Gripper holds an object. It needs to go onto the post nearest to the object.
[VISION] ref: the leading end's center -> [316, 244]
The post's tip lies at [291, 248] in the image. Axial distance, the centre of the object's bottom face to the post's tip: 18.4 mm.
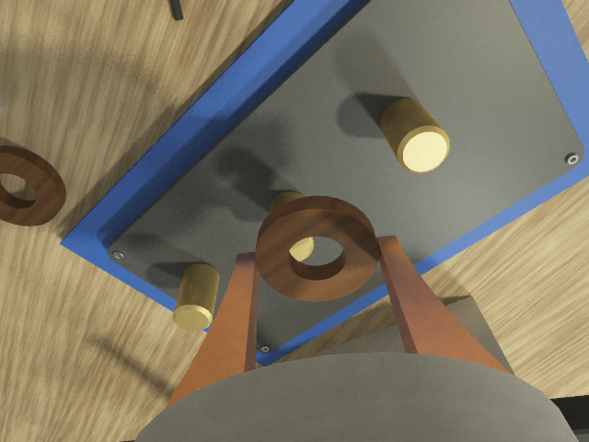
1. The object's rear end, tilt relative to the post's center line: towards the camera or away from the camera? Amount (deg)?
away, 0.6°
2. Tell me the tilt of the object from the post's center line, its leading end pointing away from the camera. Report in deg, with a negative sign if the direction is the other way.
-0.6
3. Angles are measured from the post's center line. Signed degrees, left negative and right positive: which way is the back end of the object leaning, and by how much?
-2.8°
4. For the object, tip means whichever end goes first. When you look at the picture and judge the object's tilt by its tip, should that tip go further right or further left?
The tip should go further left.
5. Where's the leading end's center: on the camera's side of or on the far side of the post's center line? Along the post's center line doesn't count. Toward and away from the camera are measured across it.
camera's side
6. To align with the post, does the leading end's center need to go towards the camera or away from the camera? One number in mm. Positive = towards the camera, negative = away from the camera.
-15.9
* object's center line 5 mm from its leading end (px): [316, 255]
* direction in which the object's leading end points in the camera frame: [0.01, -0.59, 0.80]
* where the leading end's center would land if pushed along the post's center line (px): [311, 210]
